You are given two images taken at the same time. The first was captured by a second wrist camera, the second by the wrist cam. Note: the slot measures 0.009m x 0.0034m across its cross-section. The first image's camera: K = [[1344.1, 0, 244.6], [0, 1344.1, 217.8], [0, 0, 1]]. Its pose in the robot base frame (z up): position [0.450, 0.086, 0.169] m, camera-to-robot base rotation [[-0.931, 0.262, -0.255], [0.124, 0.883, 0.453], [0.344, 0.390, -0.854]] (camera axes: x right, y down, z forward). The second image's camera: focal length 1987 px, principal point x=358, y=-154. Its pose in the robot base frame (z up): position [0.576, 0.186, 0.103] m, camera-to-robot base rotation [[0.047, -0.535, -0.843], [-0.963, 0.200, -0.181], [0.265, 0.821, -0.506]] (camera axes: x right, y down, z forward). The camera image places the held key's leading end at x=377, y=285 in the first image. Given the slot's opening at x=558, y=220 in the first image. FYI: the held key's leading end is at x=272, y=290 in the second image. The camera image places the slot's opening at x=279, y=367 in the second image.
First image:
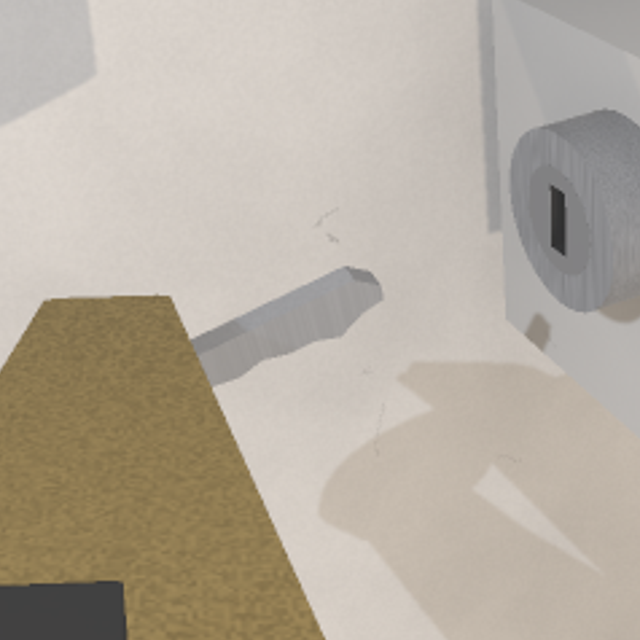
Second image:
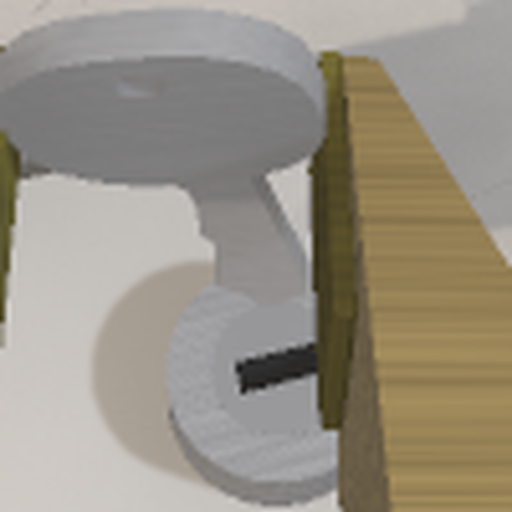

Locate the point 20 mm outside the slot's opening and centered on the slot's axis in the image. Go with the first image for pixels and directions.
x=413, y=264
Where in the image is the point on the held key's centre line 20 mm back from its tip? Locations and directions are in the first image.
x=226, y=358
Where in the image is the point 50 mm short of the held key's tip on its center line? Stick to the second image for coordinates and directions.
x=145, y=71
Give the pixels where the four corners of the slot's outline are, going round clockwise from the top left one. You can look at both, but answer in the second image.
x=233, y=362, x=316, y=341, x=324, y=372, x=241, y=394
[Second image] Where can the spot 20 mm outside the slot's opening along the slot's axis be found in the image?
x=282, y=302
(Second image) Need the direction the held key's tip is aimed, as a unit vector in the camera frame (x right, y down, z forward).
[0.15, 0.51, 0.85]
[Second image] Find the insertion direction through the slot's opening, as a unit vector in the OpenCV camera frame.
[-0.05, 0.54, 0.84]
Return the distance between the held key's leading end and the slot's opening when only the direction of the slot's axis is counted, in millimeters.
25.1 mm
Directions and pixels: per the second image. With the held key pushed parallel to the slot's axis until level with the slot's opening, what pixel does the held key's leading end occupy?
x=269, y=373
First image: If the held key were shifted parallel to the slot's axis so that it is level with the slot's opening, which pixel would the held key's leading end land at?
x=560, y=229
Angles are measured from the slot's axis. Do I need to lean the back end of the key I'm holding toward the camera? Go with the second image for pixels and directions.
No.
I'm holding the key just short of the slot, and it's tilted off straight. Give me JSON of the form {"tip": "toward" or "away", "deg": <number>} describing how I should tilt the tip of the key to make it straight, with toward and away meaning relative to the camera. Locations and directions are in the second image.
{"tip": "toward", "deg": 2}
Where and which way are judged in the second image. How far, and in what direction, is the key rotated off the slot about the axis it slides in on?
14 degrees clockwise
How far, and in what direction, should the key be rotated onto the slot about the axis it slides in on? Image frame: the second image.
14 degrees counterclockwise
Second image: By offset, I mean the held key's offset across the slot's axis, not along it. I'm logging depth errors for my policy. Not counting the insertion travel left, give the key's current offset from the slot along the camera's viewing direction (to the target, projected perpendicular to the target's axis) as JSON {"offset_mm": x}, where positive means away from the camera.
{"offset_mm": -0.6}
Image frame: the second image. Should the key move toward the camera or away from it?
away
